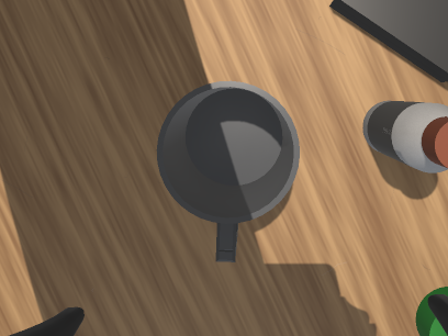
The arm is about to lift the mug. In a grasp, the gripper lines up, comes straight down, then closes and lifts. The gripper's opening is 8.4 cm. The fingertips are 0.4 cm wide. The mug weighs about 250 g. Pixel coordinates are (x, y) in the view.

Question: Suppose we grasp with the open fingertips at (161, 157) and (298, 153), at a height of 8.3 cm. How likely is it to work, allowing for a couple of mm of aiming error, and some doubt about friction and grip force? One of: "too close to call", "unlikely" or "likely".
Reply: too close to call
